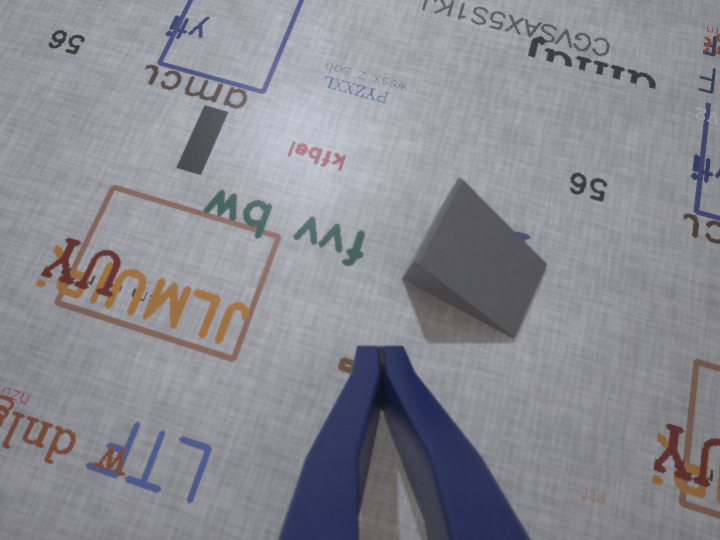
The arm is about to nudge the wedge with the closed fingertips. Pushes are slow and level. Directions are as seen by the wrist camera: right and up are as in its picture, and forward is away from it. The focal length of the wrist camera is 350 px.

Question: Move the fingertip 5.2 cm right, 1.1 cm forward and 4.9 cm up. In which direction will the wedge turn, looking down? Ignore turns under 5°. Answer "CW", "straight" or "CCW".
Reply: CCW
